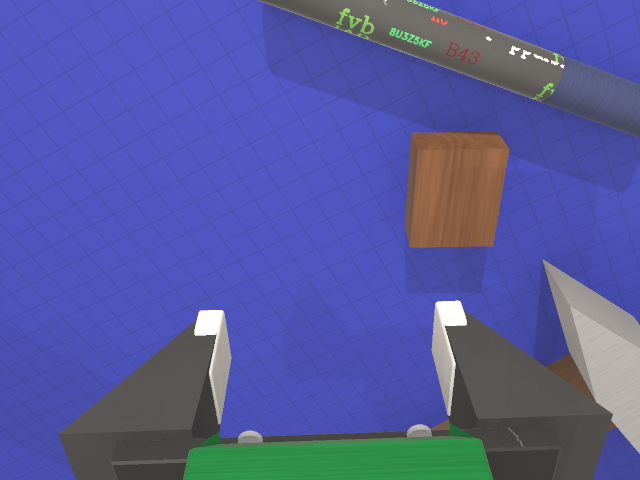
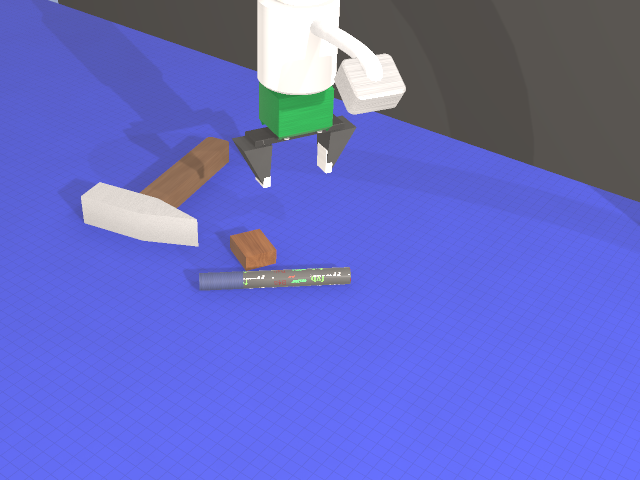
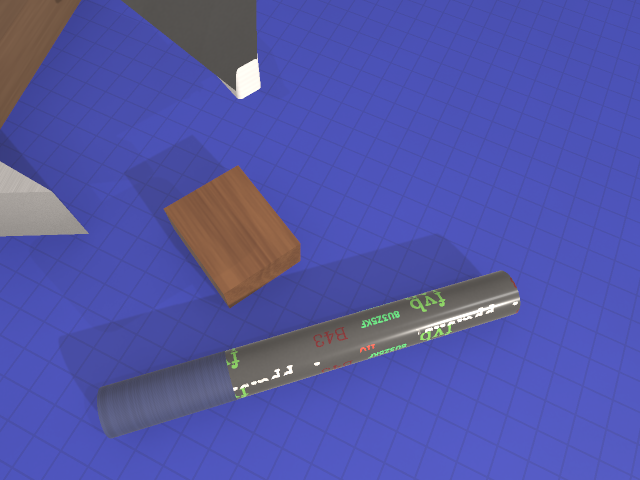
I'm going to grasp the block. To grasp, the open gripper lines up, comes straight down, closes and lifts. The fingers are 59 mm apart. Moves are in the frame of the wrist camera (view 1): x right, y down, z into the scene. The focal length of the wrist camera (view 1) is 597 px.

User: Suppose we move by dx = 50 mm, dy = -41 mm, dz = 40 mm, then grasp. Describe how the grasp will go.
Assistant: The fingers miss it, and close on air.

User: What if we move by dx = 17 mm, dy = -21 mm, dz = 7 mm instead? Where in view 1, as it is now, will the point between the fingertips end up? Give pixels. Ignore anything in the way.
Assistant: [386, 256]

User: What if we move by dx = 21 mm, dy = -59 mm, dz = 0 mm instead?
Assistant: [403, 124]
